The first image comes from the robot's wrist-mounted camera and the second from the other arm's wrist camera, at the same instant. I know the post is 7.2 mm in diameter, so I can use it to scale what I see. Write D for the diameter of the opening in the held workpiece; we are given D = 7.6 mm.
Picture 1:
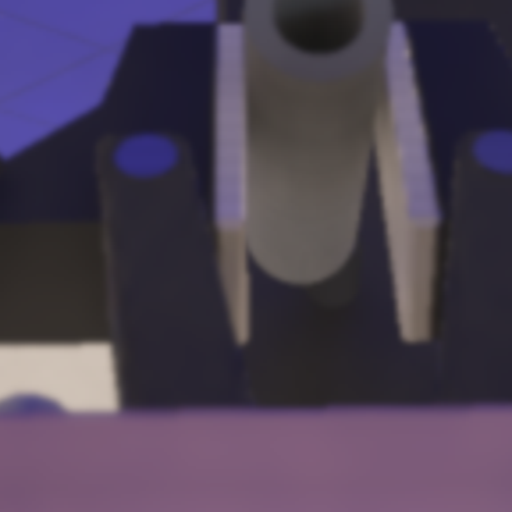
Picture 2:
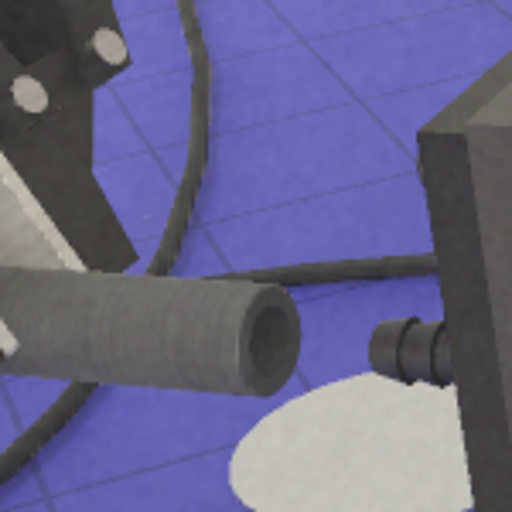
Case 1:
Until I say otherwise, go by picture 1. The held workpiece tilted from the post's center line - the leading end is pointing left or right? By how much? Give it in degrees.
2.6 degrees left
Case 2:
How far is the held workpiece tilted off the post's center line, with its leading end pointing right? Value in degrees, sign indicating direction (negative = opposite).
-2.6
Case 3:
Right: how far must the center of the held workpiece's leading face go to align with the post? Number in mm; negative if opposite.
3.5
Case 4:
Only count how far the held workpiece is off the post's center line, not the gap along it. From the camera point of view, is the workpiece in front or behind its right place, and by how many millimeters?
In front, 1.8 mm
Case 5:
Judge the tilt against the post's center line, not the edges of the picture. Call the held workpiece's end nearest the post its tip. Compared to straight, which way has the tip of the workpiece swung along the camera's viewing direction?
Toward the camera
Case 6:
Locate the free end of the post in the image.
(332, 239)
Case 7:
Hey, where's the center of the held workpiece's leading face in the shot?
(300, 226)
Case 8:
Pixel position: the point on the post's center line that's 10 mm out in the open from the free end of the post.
(332, 212)
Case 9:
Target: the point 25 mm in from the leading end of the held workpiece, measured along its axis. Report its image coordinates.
(308, 135)
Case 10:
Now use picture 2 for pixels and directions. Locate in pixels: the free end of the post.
(381, 348)
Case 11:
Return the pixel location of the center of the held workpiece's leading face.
(270, 340)
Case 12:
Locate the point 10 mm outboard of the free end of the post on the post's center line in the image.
(297, 340)
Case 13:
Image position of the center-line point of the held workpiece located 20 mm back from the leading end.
(113, 328)
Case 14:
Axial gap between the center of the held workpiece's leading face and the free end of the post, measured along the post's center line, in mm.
10.9 mm
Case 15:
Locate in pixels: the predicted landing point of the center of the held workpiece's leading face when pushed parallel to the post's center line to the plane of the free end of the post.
(363, 349)
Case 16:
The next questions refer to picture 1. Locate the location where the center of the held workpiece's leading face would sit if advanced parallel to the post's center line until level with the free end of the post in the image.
(301, 256)
